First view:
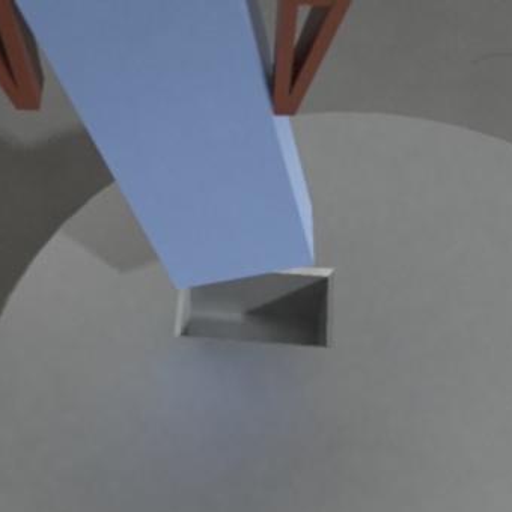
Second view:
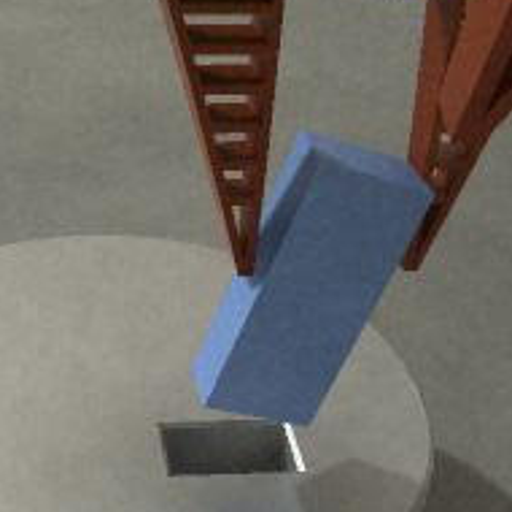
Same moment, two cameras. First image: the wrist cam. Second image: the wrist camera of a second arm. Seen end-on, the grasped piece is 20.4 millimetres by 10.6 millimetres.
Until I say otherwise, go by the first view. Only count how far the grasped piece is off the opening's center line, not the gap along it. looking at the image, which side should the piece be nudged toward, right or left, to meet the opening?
right

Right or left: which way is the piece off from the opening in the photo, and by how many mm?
Left, 2.3 mm

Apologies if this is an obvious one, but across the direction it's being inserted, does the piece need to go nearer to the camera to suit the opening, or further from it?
nearer

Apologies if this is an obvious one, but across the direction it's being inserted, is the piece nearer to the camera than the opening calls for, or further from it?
further

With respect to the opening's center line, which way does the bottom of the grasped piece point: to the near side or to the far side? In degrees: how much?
Near side, 1°

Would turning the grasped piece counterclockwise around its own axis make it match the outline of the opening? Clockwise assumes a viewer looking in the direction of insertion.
No

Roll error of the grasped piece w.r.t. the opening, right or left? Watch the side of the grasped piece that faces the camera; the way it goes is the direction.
Right

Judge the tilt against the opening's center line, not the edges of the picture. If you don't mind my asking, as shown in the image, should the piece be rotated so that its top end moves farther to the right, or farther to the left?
Its top end should move 17° farther to the right.

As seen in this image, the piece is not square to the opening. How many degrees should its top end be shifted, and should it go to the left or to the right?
17 degrees, to the right

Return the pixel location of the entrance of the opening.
[255, 302]

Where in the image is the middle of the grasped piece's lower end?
[244, 248]

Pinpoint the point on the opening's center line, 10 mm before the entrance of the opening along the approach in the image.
[258, 261]

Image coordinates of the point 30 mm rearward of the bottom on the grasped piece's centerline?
[171, 67]

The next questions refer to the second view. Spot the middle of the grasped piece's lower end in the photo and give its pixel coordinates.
[249, 397]

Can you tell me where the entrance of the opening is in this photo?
[230, 446]

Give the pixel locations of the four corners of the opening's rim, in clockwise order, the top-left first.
[162, 425], [284, 421], [299, 468], [172, 472]

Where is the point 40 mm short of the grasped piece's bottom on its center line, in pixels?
[345, 207]

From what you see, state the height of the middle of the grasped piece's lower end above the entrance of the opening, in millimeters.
11.7 mm

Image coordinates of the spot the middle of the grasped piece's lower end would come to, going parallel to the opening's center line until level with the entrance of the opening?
[243, 449]

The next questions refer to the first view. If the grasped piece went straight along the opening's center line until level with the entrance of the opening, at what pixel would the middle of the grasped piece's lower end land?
[241, 296]
